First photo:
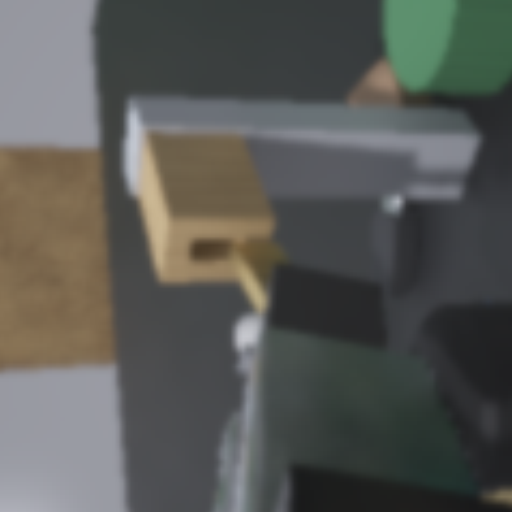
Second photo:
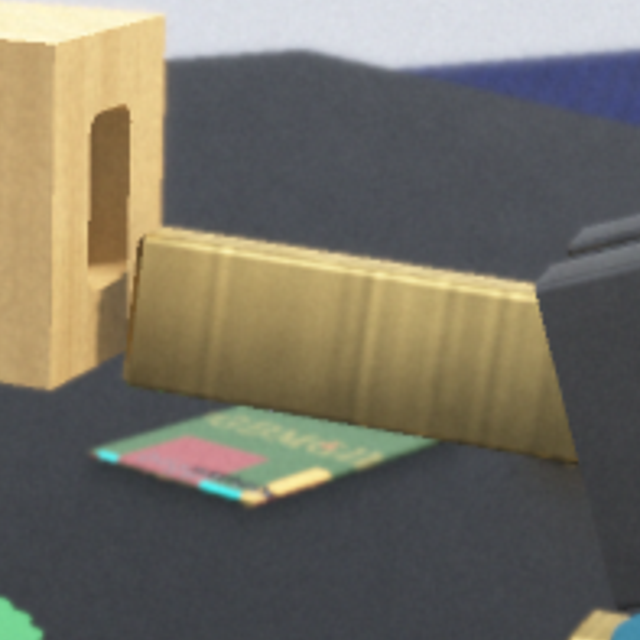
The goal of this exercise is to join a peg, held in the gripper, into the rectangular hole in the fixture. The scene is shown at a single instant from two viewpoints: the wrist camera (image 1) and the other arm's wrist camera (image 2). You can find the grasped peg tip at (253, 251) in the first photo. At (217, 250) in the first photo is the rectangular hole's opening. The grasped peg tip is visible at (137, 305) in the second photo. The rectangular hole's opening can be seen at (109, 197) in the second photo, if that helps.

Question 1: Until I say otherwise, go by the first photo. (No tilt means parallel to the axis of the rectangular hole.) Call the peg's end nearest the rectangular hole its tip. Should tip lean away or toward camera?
toward
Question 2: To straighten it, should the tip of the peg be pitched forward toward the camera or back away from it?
The tip should be pitched forward toward the camera.
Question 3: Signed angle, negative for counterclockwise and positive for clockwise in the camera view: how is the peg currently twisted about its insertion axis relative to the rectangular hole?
4°
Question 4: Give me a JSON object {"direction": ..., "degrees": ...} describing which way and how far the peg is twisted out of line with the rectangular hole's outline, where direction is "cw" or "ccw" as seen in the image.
{"direction": "cw", "degrees": 4}
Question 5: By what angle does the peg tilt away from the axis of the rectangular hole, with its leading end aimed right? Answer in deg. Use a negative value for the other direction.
-7
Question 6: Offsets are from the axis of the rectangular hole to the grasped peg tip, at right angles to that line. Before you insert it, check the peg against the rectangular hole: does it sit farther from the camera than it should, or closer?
Farther
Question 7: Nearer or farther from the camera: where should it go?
nearer
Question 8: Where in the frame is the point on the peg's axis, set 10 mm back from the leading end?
(268, 274)
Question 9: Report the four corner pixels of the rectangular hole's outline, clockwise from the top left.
(191, 238), (247, 238), (242, 260), (187, 262)
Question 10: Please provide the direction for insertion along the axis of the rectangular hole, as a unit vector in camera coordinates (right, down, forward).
[-0.31, -0.66, 0.69]
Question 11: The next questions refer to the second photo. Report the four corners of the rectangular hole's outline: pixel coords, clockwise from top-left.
(90, 115), (131, 101), (127, 276), (87, 295)
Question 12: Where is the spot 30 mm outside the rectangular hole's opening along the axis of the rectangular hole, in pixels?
(529, 246)
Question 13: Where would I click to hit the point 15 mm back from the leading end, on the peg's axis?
(346, 339)
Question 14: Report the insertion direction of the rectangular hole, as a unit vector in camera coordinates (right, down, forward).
[-0.89, -0.15, 0.43]
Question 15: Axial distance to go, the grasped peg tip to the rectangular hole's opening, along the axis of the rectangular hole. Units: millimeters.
1.9 mm
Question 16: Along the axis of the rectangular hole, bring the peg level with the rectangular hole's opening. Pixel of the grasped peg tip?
(112, 301)
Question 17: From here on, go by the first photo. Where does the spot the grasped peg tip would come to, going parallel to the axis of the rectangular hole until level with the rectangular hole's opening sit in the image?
(251, 246)
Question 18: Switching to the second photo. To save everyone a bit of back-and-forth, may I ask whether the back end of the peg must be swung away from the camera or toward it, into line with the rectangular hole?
Toward
